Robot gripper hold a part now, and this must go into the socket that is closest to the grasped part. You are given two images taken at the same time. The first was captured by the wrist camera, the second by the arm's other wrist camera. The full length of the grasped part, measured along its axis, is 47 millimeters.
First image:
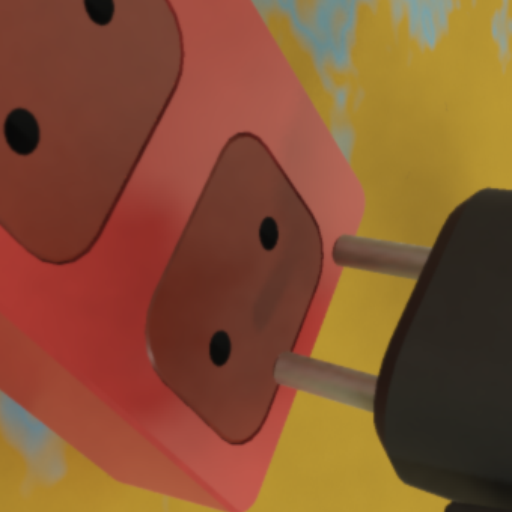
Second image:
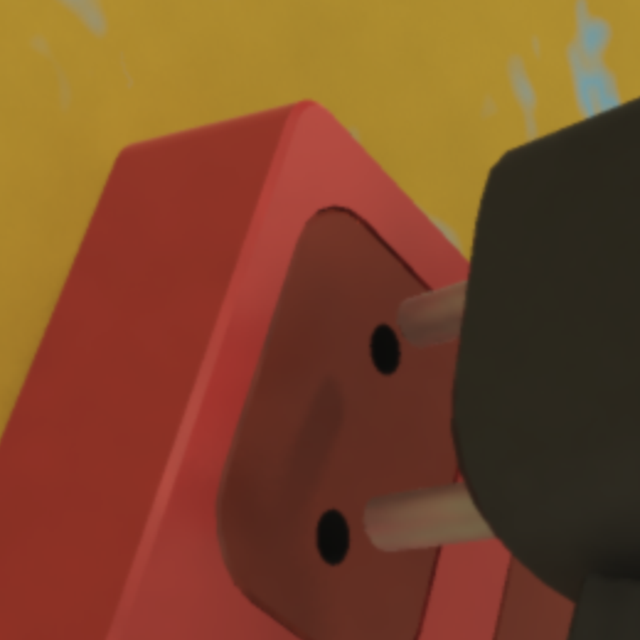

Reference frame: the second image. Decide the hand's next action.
Swing the part's back end 10.0 deg down in the image and 6.2 deg away from the camera, pivoting on its leading end. Move the part 1.7 mm down in the image and 4.9 mm away from the camera. Then guide it straight in.
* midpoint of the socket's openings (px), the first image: x=245, y=289
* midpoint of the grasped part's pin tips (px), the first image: x=309, y=306
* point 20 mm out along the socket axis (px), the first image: x=393, y=291
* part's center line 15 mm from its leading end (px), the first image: x=427, y=333
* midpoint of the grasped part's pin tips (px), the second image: x=395, y=420
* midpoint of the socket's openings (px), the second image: x=360, y=440
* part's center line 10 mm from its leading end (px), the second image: x=500, y=396
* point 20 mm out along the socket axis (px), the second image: x=587, y=441
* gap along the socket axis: 6.8 mm
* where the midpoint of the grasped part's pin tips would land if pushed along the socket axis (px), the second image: x=325, y=420
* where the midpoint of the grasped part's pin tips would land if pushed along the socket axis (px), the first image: x=264, y=304
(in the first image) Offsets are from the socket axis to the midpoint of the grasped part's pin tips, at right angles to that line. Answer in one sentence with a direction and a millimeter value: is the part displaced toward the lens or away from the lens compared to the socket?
It is displaced 4.7 mm away from the lens.
